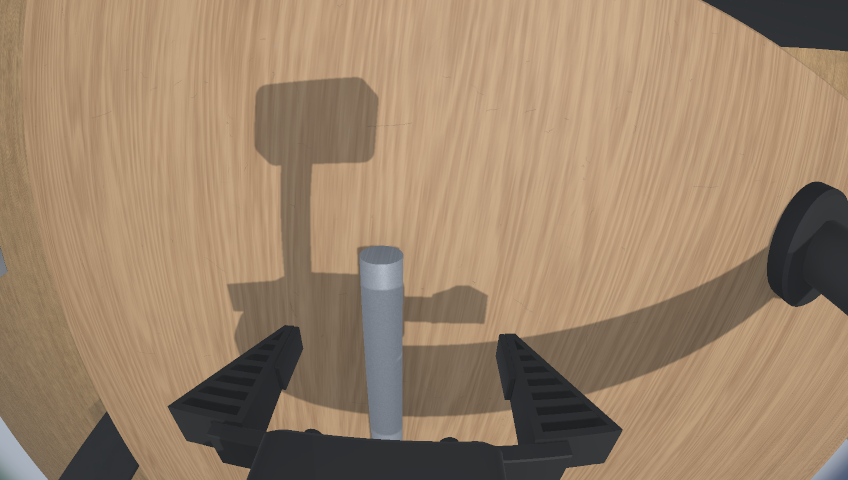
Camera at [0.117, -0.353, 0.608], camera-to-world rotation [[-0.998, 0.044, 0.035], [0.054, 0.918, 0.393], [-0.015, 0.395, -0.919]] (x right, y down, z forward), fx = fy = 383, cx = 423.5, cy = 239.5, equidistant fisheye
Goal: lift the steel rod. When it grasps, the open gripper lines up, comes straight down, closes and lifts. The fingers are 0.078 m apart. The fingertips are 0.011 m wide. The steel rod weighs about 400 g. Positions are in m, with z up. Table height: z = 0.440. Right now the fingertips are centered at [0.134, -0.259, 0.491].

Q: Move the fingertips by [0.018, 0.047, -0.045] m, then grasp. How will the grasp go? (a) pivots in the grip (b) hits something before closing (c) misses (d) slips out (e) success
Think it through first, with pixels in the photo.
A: Open fingertips: [311, 354] and [448, 361]
Their height above the table: 0.006 m
Way in: clear.
The fingers overlap it by 0.014 m from their tips.
Width at the pads: 0.020 m
Once gripped, the pads press on it head-on.
Weight: about 400 g
Center of mass: [384, 381], 0.014 m horizontally from the middle of where it's gripped
The pads can hold that.
Answer: e

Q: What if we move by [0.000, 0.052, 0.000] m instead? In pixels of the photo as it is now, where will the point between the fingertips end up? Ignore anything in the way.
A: [408, 427]

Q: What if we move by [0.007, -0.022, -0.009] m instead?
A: [375, 283]
